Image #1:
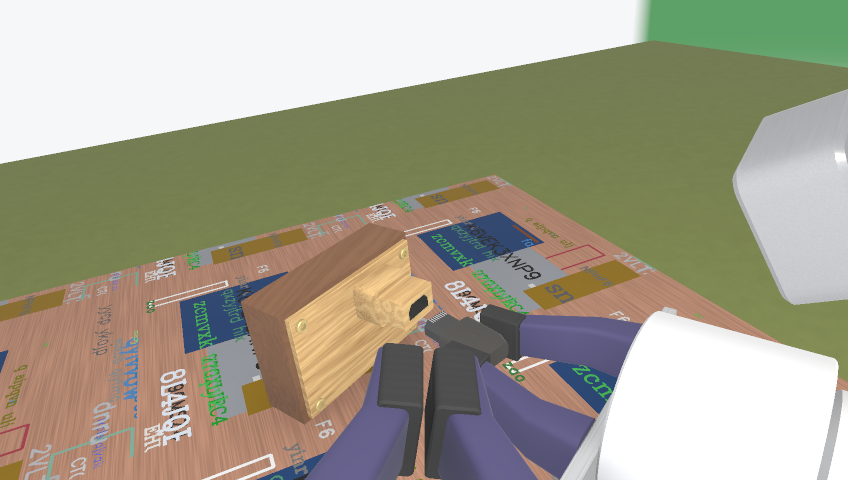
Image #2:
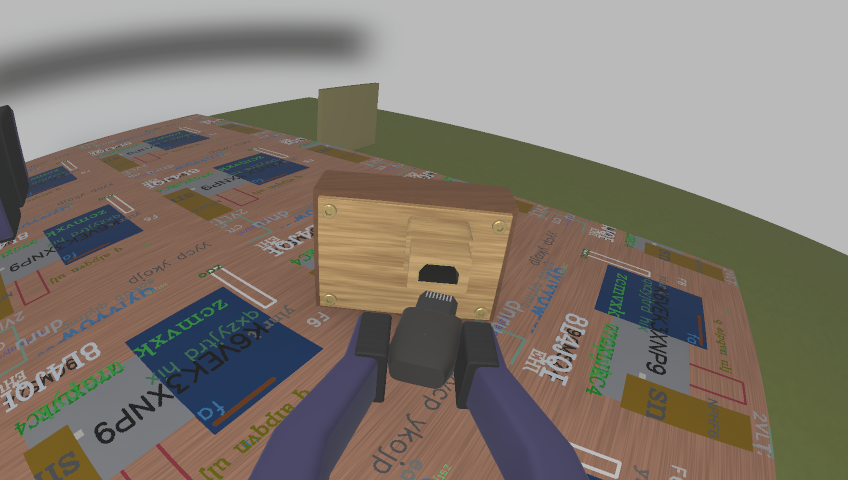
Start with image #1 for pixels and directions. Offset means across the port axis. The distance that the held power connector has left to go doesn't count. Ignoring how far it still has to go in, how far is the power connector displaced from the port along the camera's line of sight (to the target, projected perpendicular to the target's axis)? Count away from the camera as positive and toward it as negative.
+4.2 mm
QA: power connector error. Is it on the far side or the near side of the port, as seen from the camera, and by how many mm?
Far side, 4.2 mm
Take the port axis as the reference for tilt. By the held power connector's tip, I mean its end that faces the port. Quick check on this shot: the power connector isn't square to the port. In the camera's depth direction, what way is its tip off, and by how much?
Away from the camera, 7°
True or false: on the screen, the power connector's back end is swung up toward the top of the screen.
False
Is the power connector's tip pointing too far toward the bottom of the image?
No
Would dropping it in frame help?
No
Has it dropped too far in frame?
Yes
